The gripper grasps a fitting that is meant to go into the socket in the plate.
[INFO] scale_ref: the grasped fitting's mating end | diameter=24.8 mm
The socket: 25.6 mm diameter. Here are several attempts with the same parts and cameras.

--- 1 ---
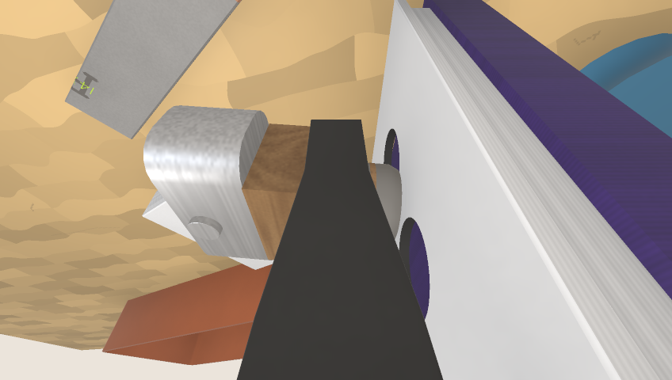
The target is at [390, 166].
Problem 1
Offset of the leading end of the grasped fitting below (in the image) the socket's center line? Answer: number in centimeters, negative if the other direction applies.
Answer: 1.27

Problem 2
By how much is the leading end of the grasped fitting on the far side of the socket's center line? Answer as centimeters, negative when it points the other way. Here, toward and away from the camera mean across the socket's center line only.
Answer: -1.02
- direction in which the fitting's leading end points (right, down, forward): [1.00, 0.07, -0.04]

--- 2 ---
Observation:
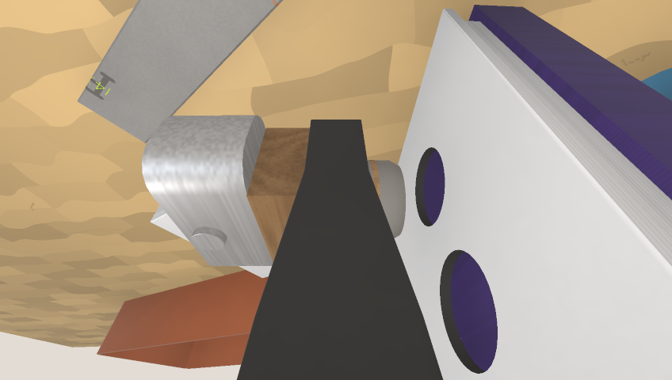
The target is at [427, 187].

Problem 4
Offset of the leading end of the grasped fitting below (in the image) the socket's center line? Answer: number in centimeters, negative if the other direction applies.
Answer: 0.45

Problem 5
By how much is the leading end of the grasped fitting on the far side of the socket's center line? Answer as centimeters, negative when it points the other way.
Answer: -0.36
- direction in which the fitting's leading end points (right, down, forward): [1.00, 0.00, 0.00]

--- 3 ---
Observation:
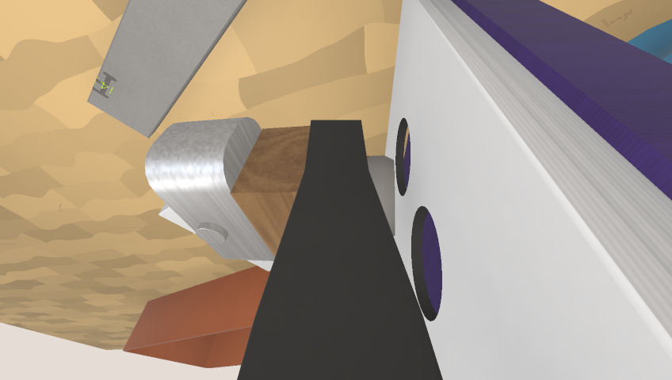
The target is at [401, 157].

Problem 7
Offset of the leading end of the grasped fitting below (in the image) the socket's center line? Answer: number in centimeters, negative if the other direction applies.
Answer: 1.24

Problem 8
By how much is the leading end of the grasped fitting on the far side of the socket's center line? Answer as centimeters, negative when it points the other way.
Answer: -1.08
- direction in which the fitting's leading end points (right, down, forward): [0.98, -0.01, -0.20]

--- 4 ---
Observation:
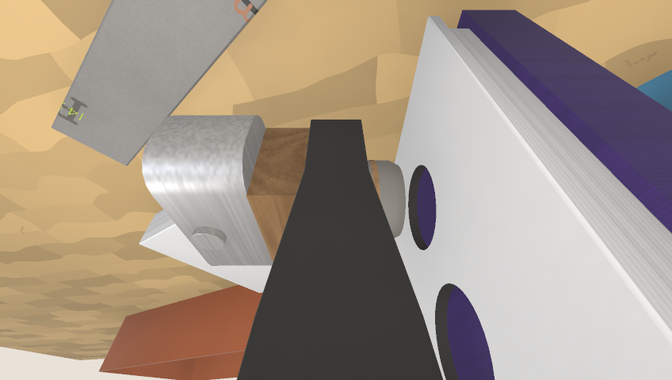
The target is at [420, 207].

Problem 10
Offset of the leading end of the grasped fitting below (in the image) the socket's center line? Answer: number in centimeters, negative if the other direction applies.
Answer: -0.21

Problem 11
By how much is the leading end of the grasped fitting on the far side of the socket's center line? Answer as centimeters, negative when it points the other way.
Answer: 0.18
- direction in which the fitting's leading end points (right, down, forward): [1.00, 0.00, 0.00]

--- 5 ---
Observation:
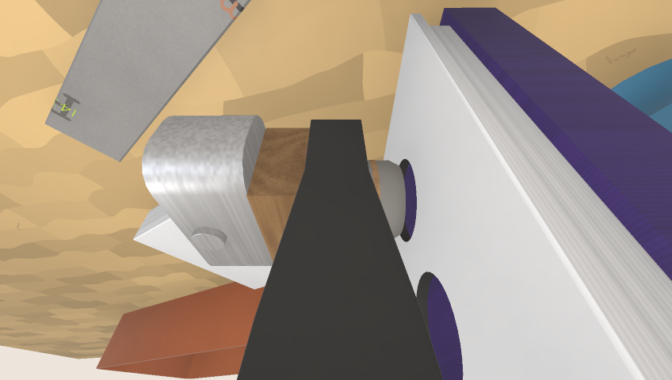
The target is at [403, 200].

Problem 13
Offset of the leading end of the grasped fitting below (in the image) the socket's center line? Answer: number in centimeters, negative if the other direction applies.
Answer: 0.00

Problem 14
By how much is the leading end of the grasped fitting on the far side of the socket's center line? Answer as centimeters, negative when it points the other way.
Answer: 0.00
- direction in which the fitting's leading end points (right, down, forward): [1.00, 0.00, 0.00]

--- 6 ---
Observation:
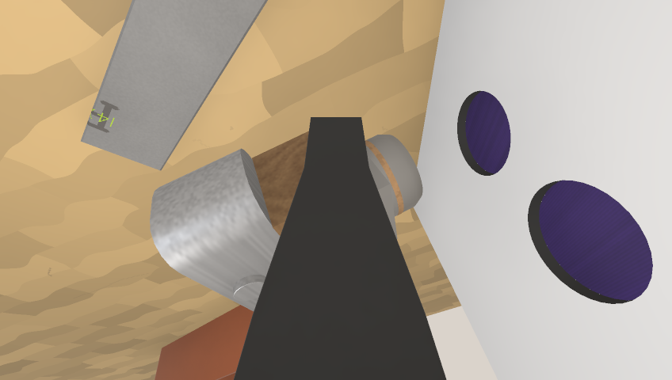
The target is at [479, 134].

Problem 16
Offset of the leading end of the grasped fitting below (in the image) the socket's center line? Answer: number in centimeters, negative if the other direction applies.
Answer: 0.47

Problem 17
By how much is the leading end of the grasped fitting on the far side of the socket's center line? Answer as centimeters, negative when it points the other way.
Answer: 0.25
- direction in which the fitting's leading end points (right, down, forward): [0.89, -0.44, 0.07]

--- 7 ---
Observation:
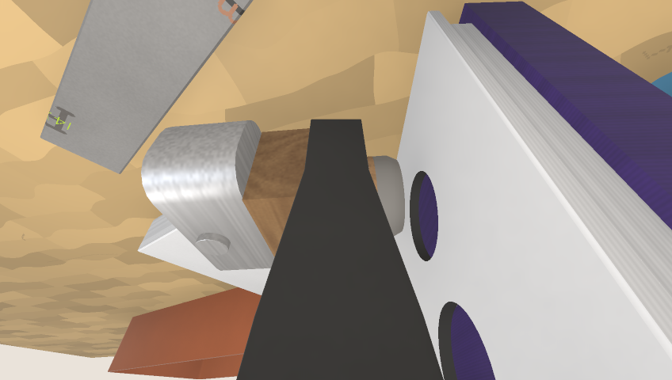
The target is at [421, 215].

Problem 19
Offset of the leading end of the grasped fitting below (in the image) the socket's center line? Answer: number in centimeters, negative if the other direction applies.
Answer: -0.59

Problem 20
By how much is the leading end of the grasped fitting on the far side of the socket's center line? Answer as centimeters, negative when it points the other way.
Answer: 0.42
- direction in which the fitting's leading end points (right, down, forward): [1.00, -0.06, -0.06]

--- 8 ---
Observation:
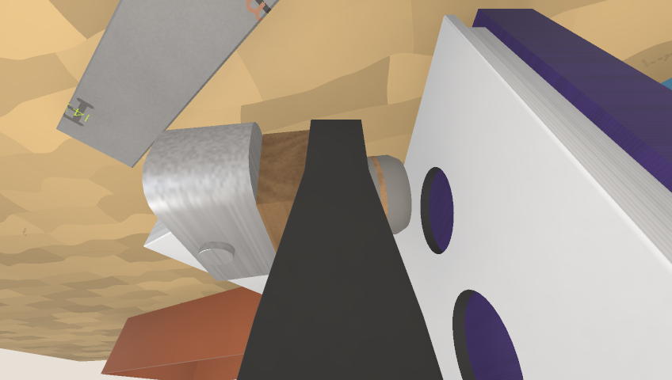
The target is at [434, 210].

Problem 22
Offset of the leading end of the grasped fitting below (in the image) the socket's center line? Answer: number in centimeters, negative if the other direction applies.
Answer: -0.51

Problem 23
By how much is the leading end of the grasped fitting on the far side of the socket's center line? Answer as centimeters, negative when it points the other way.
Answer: 0.45
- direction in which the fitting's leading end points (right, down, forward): [0.99, -0.11, 0.07]
